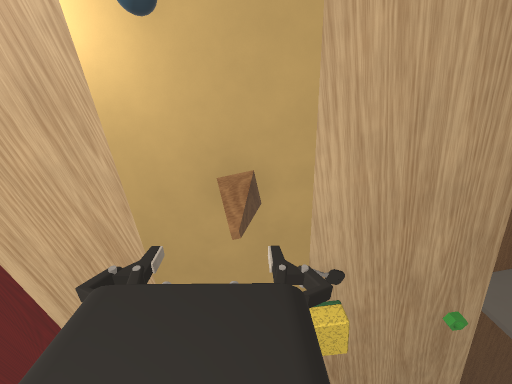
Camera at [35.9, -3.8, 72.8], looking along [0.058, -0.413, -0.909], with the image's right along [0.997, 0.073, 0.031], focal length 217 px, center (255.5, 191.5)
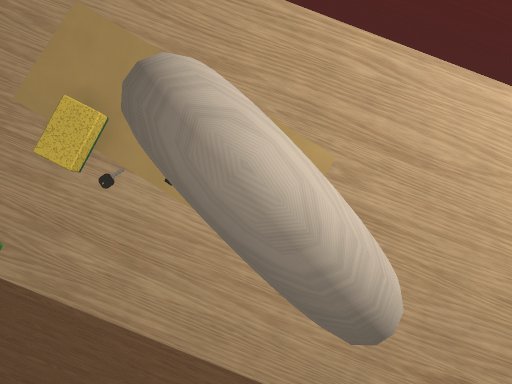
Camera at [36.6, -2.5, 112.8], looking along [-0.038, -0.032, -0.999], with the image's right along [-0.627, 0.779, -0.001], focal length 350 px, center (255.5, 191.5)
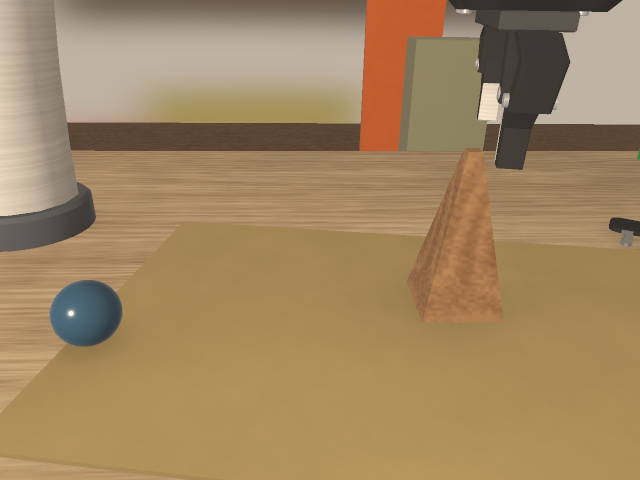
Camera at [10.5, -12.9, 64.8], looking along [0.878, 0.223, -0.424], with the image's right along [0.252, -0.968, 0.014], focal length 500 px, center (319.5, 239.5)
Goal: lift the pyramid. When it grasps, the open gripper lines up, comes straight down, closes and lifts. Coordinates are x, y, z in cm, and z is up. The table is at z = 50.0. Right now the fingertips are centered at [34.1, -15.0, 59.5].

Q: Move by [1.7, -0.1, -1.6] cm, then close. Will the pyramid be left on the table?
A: Yes.
